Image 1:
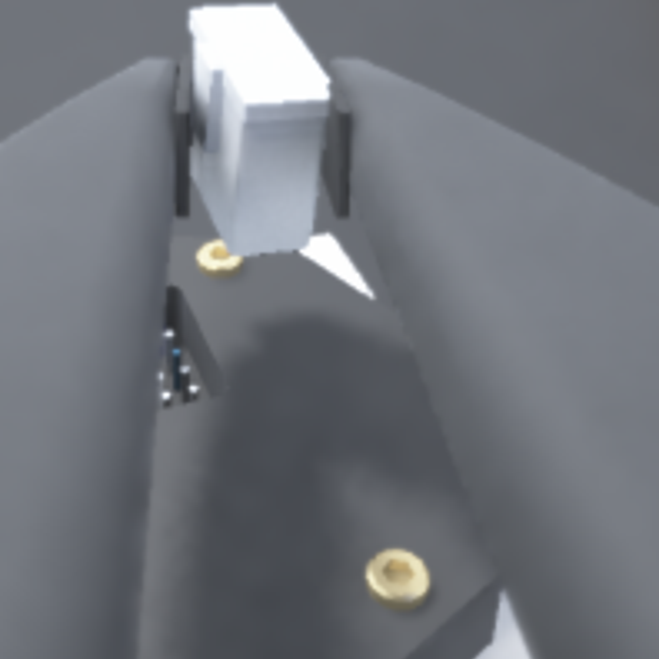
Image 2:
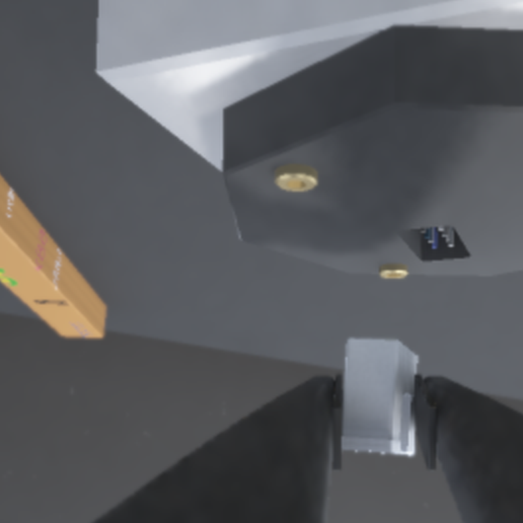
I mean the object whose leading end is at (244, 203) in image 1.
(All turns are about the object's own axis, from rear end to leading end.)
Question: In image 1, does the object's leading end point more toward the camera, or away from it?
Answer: Away

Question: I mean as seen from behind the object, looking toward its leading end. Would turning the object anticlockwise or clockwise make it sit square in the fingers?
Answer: Clockwise

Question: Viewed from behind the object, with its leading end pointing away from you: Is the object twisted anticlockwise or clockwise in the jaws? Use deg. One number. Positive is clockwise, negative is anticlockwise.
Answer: -15.0

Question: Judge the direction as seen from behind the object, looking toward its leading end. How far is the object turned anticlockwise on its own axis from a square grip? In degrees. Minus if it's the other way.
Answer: +15.0

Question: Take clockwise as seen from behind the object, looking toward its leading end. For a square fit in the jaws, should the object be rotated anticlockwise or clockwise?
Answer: Clockwise
